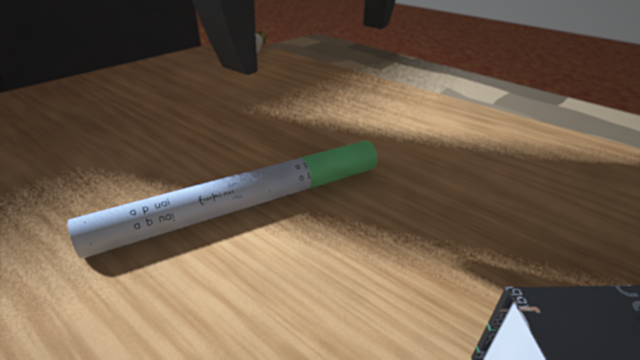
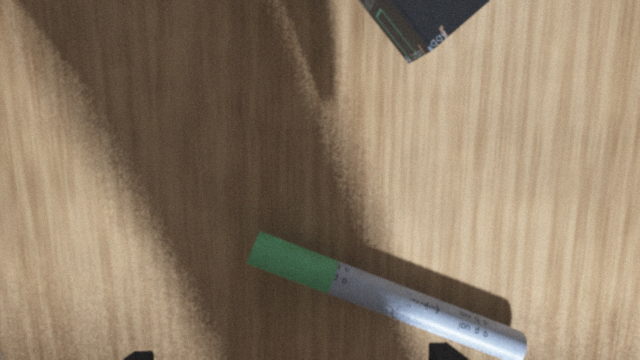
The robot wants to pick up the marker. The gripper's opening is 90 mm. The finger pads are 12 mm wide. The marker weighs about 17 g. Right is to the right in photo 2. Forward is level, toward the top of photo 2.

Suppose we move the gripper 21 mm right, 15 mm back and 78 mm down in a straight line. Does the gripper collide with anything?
Yes.
